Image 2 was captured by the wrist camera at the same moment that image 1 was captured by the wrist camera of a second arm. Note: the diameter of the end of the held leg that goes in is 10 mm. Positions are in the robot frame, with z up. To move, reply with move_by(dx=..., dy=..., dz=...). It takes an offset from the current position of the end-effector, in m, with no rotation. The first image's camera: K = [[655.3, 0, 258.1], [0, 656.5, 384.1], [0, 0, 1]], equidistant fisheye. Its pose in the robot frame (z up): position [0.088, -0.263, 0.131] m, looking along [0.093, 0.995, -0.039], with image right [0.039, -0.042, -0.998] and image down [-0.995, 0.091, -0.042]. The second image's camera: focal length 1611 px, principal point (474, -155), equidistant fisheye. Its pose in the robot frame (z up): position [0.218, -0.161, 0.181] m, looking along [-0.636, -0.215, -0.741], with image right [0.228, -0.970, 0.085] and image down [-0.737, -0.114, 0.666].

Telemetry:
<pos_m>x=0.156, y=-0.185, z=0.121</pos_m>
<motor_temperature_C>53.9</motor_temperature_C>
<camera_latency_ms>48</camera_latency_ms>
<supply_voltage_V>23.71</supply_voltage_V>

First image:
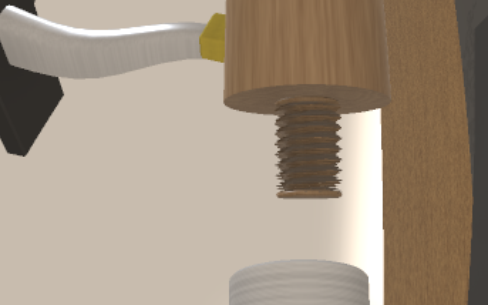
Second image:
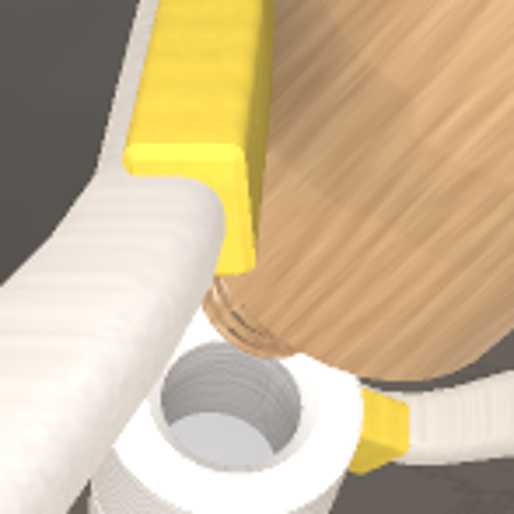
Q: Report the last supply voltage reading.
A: 23.71 V
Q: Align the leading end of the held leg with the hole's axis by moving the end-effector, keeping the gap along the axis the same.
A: move_by(dx=0.000, dy=0.000, dz=0.002)
